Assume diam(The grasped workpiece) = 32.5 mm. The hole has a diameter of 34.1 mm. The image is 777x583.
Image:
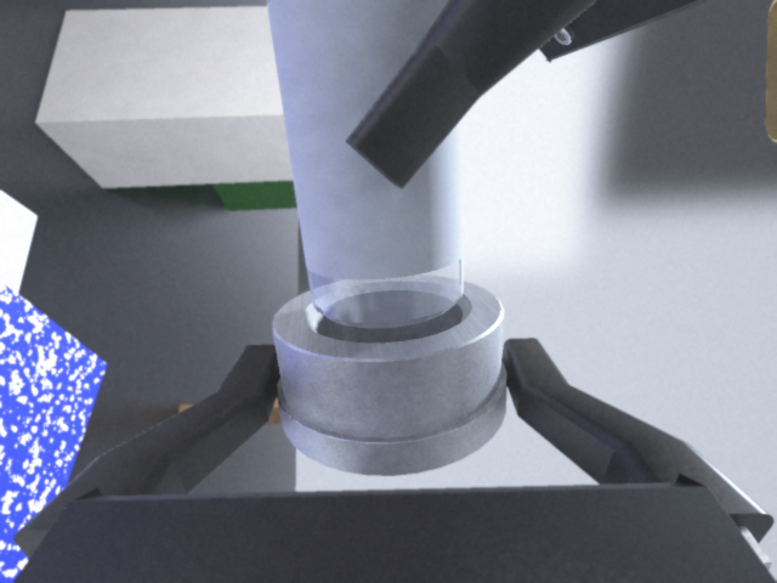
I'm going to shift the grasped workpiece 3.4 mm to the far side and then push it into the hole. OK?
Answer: Yes. It's already straight, so go ahead.
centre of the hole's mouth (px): x=387, y=306
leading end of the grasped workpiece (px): x=388, y=301
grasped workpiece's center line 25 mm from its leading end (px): x=378, y=183
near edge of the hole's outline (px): x=389, y=337
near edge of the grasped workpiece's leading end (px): x=390, y=327
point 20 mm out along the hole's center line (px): x=381, y=218
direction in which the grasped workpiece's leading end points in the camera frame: [0.07, 0.93, 0.35]
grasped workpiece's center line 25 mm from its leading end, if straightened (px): x=380, y=183
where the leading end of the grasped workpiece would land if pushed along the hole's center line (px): x=388, y=311
